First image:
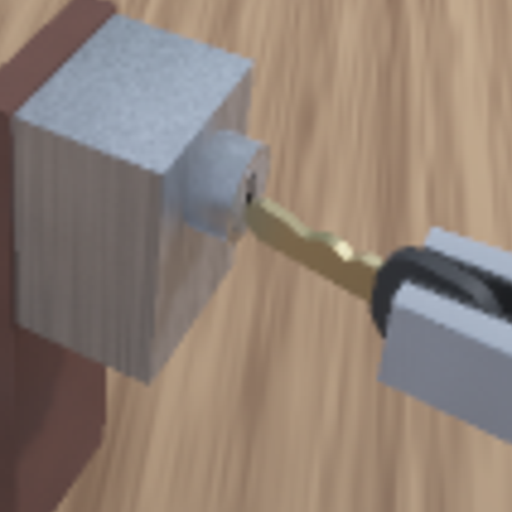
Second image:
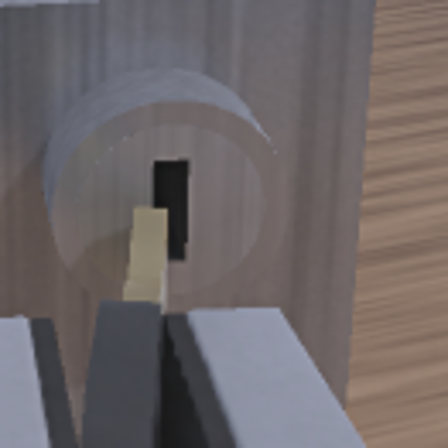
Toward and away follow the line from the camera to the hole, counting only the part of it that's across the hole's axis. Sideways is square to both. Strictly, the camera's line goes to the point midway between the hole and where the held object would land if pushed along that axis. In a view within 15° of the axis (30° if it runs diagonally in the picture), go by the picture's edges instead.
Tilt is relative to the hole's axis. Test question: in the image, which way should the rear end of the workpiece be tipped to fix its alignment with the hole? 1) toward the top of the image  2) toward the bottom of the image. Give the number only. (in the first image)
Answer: 1

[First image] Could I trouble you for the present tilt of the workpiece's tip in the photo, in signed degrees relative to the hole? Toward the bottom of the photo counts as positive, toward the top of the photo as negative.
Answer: -7°

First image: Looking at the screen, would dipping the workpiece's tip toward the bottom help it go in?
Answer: Yes

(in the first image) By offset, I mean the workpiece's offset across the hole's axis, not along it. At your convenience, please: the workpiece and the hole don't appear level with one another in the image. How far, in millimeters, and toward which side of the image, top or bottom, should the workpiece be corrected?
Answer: Toward the top, 2 mm

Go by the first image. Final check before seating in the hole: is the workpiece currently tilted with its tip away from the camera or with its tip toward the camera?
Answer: It is tilted with its tip 8° away from the camera.
